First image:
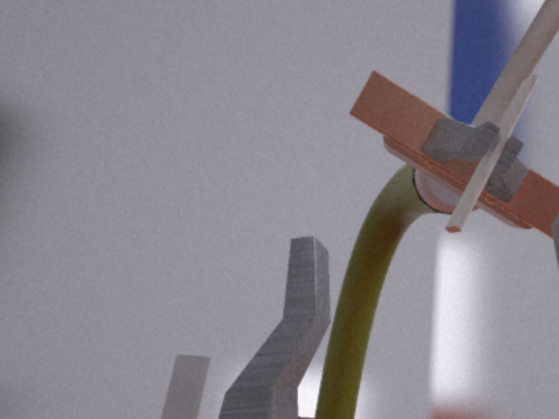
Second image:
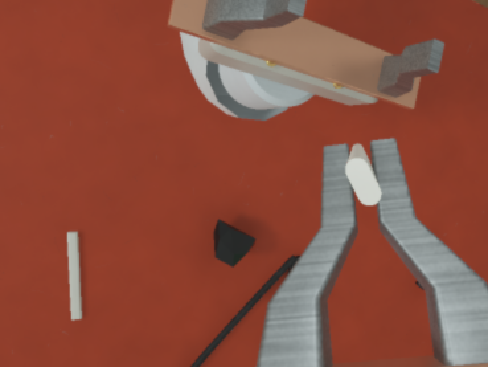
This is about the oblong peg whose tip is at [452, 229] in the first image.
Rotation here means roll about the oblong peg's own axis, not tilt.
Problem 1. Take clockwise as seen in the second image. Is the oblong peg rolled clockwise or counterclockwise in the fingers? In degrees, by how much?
Counterclockwise, 20.5°
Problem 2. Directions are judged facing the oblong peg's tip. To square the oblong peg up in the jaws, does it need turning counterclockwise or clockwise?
Counterclockwise
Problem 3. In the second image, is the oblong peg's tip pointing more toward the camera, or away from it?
Away
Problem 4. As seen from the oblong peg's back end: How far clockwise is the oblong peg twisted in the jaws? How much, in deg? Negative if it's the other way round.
-20.5
